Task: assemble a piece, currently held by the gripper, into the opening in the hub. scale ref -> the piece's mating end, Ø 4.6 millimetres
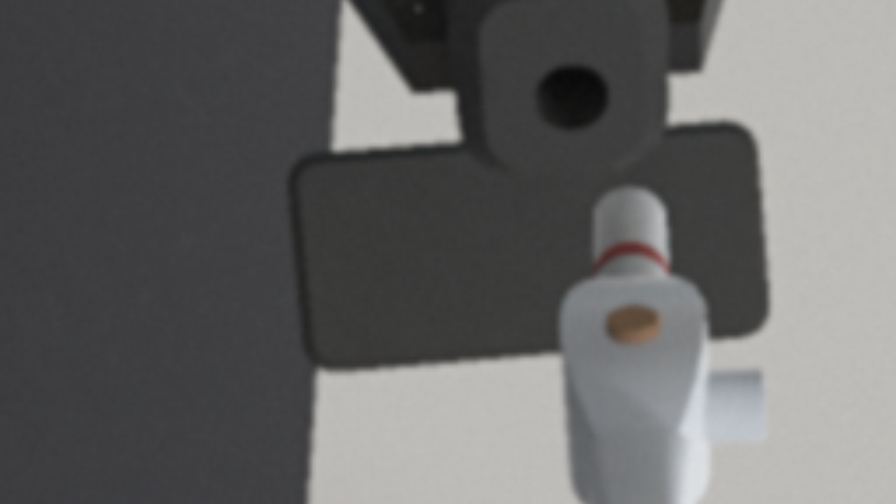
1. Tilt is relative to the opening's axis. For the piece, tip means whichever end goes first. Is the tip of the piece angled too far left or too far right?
Too far right
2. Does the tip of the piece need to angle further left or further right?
Further left
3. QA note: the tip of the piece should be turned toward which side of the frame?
Left
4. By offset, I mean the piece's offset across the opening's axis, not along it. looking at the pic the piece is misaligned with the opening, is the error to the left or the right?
to the right
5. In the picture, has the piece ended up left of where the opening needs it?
No
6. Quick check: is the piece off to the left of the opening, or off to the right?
It's off to the right.
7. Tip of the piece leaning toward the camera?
No
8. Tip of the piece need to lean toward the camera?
Yes
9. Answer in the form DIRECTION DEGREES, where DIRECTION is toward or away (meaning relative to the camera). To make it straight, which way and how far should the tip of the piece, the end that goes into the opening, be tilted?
toward 7
